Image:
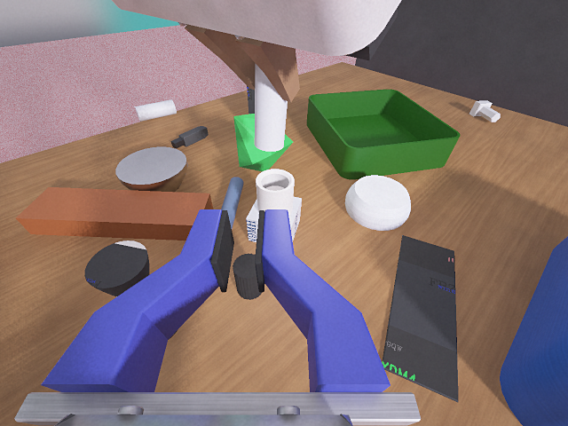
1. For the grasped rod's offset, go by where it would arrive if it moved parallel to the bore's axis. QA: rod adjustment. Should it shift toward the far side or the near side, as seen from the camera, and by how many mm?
Near side, 3 mm
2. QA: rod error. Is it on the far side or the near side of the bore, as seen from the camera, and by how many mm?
Far side, 3 mm
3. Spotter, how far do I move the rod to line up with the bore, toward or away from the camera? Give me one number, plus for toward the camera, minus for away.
+3 mm
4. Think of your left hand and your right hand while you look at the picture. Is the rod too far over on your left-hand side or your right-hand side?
It's too far over on the left-hand side.
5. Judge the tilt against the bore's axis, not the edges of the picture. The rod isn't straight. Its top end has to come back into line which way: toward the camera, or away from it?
toward
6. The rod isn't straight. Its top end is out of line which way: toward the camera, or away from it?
away
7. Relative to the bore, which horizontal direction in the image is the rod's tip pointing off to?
Left
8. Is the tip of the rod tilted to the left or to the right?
The tip is tilted to the left.
